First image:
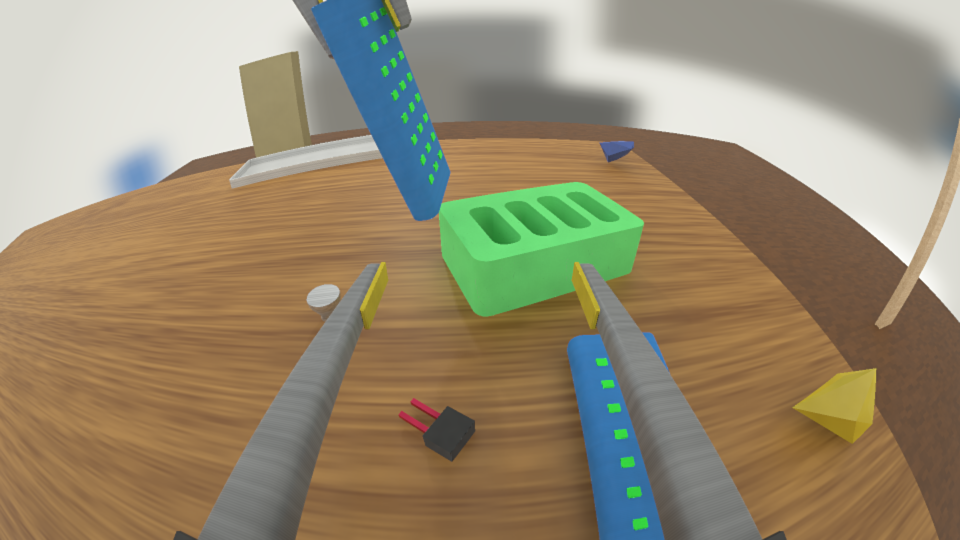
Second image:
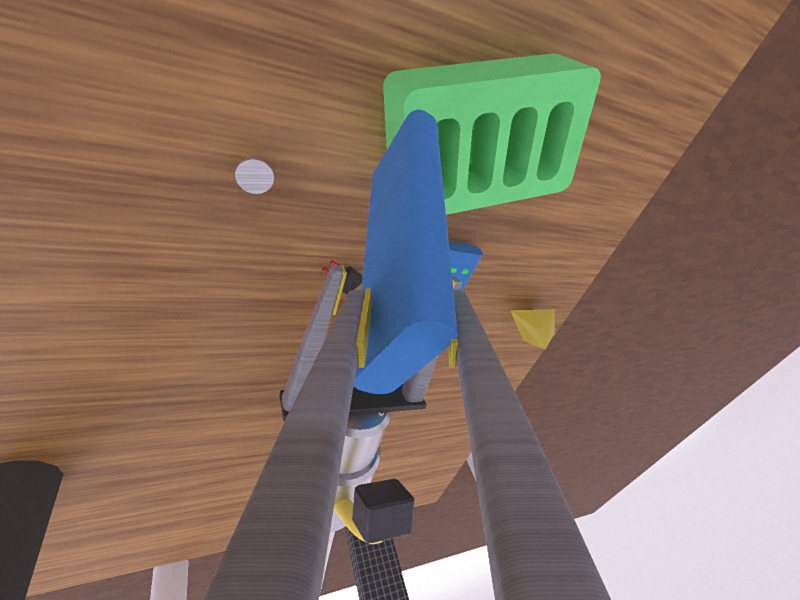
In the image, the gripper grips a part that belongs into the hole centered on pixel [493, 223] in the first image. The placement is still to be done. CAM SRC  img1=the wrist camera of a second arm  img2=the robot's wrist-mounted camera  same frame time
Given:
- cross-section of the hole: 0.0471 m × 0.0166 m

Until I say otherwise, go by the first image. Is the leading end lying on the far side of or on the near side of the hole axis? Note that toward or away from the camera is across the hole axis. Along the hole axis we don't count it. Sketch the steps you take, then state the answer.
The first image: leading end at [432, 193], hole at [493, 223]
The second image: leading end at [402, 153], hole at [444, 162]
Let g be the gap along the axis, d the offset away from the first image's camera, and s the offset to the right in the first image
s ≈ -33.8 mm
In the first image it looks 17.1 mm out along the axis: 0.88 g + 0.47 d + 0.05 s = 17.1
In the second image it looks -11.2 mm across the axis (right is positive): 0.87 d + 0.49 s = -11.2
Solving: g = 18.1 mm, d = 6.2 mm
Answer: far side
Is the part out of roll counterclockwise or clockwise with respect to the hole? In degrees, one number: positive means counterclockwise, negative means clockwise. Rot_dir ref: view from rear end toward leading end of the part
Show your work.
Across its leading end, its midline runs from [420, 195] to [445, 191]
Matched to the hole, that would run from [420, 199] to [444, 187]
So it's rolled about 30° clockwise
Answer: -30
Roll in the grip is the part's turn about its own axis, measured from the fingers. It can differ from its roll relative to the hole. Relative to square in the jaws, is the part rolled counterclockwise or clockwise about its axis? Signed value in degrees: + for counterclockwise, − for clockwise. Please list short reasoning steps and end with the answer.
Across its leading end, its midline runs from [420, 195] to [445, 191]
Square in the fingers, that would run from [420, 199] to [444, 187]
So it's rolled about 30° clockwise
Answer: -30
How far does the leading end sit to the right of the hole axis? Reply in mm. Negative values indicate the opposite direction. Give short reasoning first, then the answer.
Leading end at [432, 193], hole at [493, 223]
Gap along the axis ≈ 17.8 mm
Pushed straight in, it lands at [435, 220]
Its miss has a component of 58.4 px left
Scale that way ≈ 1.73 px/mm
Offset = 58.4 / 1.73 = 33.8 mm
Answer: -33.8
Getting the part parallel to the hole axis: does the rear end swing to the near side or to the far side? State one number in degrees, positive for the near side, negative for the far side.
-13
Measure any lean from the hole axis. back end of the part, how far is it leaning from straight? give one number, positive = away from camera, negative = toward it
-13°
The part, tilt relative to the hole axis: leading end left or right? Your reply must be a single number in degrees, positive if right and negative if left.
15
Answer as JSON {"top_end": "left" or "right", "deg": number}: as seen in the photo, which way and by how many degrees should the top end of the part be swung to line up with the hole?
{"top_end": "right", "deg": 15}
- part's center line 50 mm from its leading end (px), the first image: [399, 116]
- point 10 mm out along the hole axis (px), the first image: [493, 208]
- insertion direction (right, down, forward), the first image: [0.01, 0.81, 0.59]
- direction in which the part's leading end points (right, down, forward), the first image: [0.25, 0.62, 0.74]
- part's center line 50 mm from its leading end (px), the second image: [402, 219]
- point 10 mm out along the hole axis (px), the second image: [451, 169]
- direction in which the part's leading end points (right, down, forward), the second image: [0.00, -0.77, 0.64]
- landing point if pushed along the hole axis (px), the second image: [392, 139]
